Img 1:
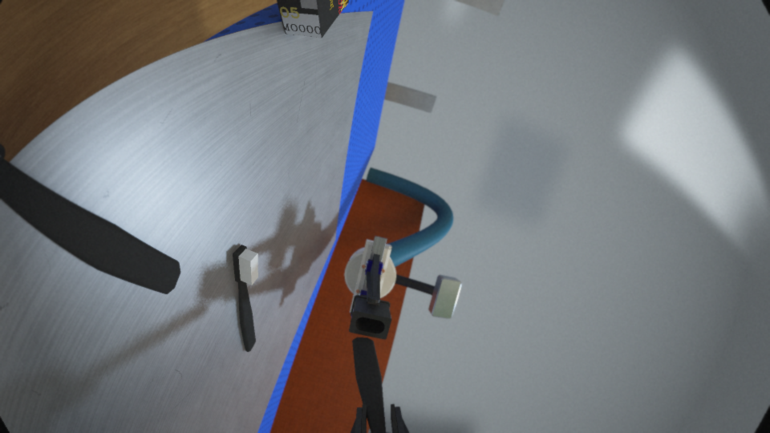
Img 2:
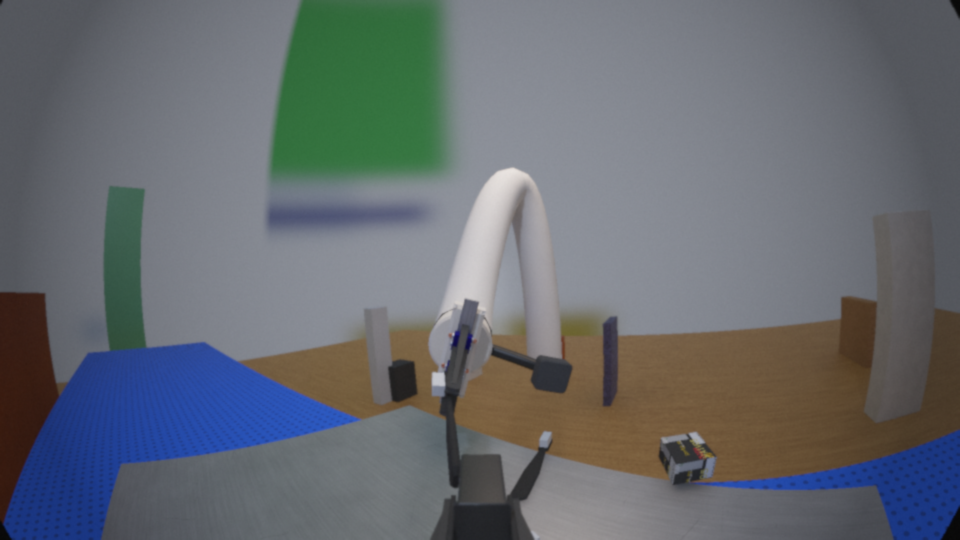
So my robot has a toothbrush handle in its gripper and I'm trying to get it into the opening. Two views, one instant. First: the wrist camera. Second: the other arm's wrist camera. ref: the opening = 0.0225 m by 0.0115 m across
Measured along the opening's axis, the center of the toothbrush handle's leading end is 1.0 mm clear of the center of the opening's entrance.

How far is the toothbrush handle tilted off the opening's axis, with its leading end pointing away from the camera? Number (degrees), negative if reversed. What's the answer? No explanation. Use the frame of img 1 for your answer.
-8.2
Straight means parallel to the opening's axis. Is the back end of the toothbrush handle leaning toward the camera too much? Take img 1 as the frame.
No
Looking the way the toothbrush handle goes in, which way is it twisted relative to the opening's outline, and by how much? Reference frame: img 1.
Counterclockwise, 5.4°
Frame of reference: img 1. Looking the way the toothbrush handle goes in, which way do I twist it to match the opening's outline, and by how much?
Clockwise, 5.4°
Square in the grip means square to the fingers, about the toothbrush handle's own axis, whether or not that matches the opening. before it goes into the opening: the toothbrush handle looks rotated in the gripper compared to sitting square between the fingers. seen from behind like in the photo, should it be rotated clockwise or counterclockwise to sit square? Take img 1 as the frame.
counterclockwise
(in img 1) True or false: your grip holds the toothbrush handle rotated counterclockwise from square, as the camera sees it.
False
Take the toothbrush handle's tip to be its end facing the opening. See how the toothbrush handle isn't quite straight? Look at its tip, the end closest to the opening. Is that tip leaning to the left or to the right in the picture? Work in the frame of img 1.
Left
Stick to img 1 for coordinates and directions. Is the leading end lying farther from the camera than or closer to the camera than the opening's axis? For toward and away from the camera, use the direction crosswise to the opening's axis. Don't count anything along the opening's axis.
Farther
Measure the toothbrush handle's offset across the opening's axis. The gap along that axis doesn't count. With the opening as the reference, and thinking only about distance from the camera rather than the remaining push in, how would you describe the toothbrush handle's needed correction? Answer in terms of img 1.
Closer to the camera
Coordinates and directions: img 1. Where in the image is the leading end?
x=362, y=338
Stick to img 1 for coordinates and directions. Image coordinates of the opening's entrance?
x=370, y=325
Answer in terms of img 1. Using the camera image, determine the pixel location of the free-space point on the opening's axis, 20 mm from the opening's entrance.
x=370, y=336
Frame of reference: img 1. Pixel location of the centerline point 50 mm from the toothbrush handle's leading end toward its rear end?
x=369, y=382
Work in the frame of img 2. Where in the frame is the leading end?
x=455, y=482
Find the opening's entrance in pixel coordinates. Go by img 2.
x=480, y=478
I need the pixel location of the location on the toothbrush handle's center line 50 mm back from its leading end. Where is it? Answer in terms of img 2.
x=450, y=425
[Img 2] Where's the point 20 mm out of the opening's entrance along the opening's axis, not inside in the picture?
x=480, y=457
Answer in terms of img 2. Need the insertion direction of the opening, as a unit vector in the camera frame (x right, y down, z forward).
[0.00, 0.00, -1.00]
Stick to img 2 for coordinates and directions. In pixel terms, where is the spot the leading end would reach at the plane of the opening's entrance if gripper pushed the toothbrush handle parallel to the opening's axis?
x=455, y=483
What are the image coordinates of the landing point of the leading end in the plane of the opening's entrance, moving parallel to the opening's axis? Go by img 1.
x=362, y=338
